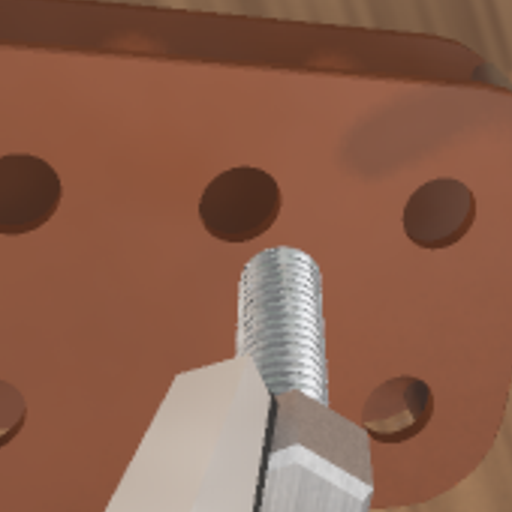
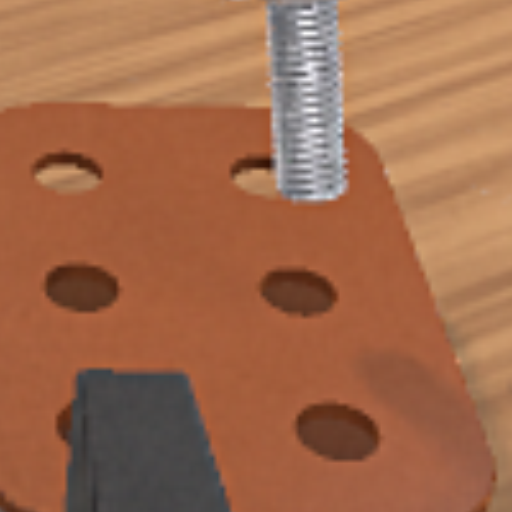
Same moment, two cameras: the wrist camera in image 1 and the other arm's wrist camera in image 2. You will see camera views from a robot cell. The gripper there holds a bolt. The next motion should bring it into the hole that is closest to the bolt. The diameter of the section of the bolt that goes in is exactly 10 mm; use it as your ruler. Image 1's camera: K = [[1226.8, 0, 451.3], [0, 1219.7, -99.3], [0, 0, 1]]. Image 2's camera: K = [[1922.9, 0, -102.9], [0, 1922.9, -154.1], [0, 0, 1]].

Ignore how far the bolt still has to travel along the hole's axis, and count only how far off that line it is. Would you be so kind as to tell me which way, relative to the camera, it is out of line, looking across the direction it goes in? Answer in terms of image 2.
Toward the camera
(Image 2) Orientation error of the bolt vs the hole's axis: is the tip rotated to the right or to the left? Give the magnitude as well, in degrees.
9° right
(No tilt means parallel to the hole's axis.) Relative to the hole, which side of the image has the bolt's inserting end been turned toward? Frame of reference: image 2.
Right
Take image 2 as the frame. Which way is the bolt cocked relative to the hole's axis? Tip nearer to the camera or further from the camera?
Nearer
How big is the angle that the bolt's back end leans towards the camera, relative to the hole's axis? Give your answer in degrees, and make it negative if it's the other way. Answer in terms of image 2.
-8
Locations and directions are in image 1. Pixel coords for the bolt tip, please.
x=280, y=278
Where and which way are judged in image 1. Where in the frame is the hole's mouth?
x=240, y=204
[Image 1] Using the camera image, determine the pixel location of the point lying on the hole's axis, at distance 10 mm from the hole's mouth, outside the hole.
x=253, y=238
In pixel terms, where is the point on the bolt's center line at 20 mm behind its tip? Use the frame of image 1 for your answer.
x=281, y=389
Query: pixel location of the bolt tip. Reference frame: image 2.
x=310, y=188
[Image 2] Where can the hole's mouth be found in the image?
x=298, y=291
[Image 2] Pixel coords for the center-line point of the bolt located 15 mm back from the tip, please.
x=305, y=89
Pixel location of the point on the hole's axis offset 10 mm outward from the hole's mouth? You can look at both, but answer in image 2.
x=305, y=235
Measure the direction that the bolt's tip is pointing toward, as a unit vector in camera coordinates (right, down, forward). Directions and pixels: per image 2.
[0.10, 0.96, 0.27]
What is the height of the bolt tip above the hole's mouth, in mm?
19
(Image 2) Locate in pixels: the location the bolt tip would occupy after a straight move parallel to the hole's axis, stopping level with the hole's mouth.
x=296, y=299
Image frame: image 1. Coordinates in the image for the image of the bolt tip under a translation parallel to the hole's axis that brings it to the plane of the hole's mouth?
x=253, y=209
